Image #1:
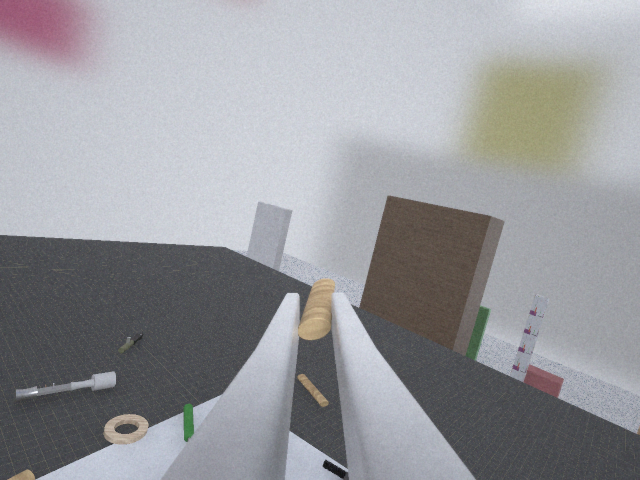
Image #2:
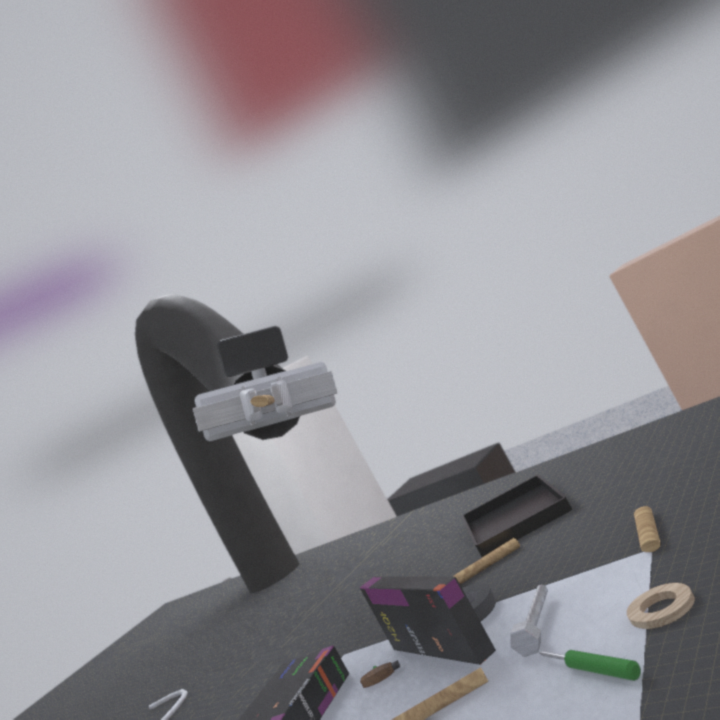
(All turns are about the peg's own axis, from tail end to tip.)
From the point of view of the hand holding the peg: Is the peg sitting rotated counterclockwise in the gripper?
yes

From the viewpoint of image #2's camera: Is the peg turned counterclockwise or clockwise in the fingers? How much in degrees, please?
clockwise, 17°

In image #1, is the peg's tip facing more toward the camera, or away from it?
away

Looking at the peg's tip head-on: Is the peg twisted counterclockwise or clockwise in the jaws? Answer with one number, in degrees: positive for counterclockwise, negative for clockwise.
-17

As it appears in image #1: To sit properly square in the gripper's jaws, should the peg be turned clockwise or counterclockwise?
clockwise
